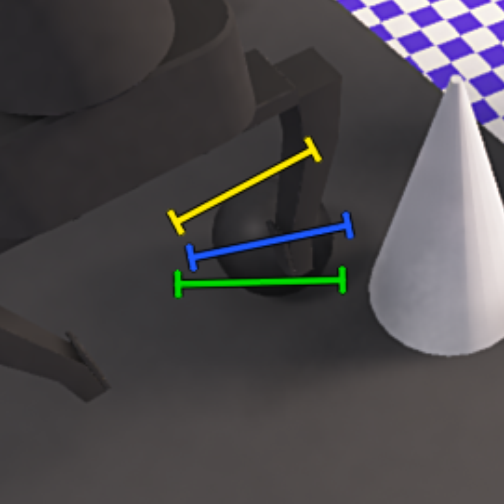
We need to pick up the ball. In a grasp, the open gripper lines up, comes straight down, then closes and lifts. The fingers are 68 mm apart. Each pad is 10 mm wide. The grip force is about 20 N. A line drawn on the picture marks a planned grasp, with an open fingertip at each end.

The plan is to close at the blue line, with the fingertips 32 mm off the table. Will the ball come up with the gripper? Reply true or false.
true
